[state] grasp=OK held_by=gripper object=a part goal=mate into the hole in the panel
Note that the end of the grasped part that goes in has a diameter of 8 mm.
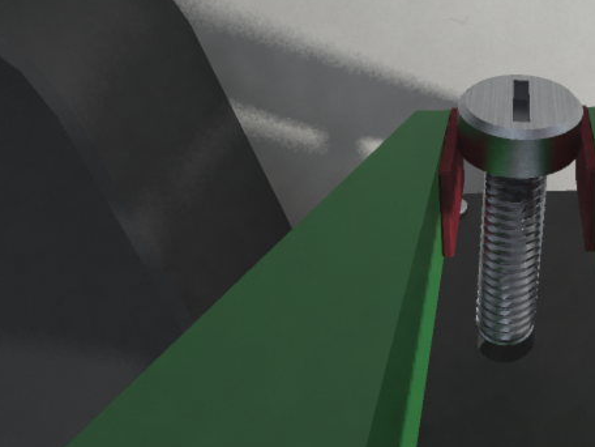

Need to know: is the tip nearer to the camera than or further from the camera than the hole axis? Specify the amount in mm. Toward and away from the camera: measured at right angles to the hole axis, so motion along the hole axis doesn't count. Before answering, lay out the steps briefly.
Tip at [505, 323], hole at [506, 337]
Gap along the axis ≈ 6.4 mm
Pushed straight in, it lands at [505, 361]
Its miss has a component of 24.8 px nearer to the camera
Scale that way ≈ 6.13 px/mm
Offset = 24.8 / 6.13 = 4.0 mm
=> 4.0 mm nearer
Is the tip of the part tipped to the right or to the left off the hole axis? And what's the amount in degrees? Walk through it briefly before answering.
Tip at [505, 323]
30 mm back along its center line: [519, 123]
If it were straight, that would be at [501, 123]
The difference has a component of 18.4 px to the right
At about 8.21 px/mm, that's 18.4 / 8.21 = 2.2 mm
Its back end leans asin(2.2 / 30) = 4° that way, so its tip points to the left
=> 4° left
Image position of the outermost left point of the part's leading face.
[476, 323]
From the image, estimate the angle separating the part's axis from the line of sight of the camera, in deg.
45
